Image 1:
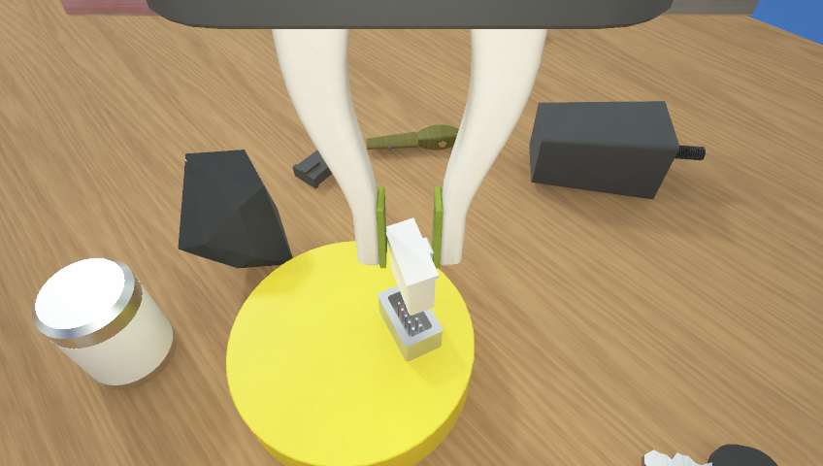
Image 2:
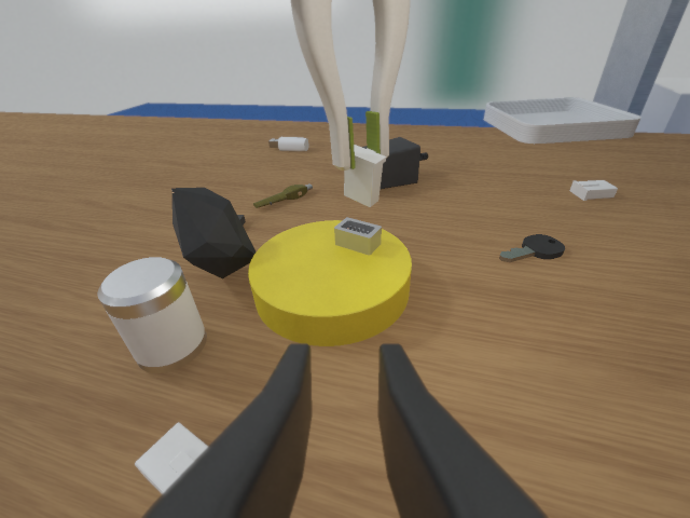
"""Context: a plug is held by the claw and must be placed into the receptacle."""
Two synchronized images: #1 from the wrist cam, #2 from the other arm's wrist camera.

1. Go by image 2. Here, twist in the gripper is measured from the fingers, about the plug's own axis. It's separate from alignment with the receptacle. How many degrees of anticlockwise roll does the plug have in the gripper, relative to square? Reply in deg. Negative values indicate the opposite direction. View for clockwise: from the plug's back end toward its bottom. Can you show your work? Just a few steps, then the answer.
Across its bottom, its midline runs from (347, 192) to (374, 204)
Square in the fingers, that would run from (352, 190) to (370, 206)
So it's rolled about 20° anticlockwise
Answer: 20
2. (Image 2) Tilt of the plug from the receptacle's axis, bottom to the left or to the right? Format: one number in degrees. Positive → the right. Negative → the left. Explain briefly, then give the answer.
Bottom at (361, 198)
20 mm back along its center line: (364, 158)
If it were straight, that would be at (360, 156)
The difference has a component of 3.5 px to the right
At about 2.31 px/mm, that's 3.5 / 2.31 = 1.5 mm
Its back end leans asin(1.5 / 20) = 4° that way, so its bottom points to the left
Answer: -4
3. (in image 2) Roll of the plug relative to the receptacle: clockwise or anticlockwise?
clockwise
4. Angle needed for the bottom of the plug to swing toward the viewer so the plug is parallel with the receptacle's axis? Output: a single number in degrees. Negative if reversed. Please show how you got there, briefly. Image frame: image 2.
If it were straight, the plug would be seen about 65° from end-on
It's seen about 56° from end-on
Its back end leans 65 - 56 = 9° toward the viewer, so its bottom points away from the viewer
Answer: 9
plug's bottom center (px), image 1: (412, 287)
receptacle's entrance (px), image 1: (409, 311)
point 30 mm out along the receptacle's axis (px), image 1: (408, 252)
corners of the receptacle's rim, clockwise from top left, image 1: (386, 296), (409, 287), (433, 327), (409, 337)
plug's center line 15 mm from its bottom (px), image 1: (411, 264)
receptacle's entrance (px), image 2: (357, 227)
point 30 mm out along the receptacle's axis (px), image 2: (356, 168)
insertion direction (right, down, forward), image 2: [0.04, 0.82, 0.57]
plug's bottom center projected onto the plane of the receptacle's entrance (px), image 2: (361, 227)
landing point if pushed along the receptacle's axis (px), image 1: (413, 316)
